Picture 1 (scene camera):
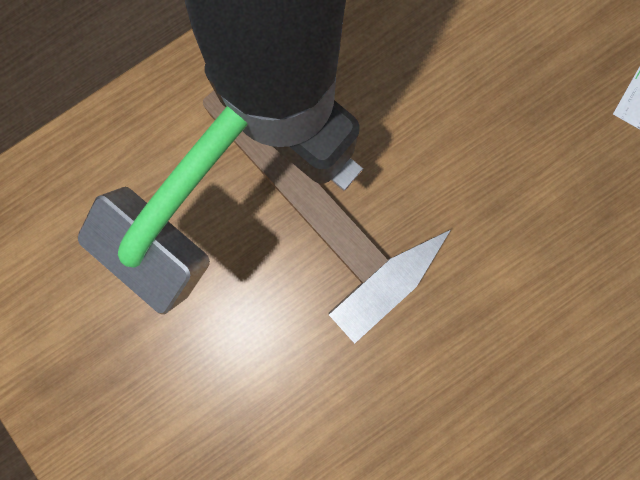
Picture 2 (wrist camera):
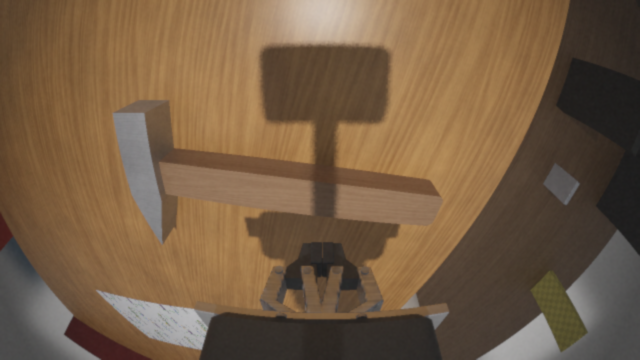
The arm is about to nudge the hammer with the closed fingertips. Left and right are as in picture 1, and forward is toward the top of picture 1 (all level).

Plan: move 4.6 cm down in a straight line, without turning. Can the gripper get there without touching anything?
No
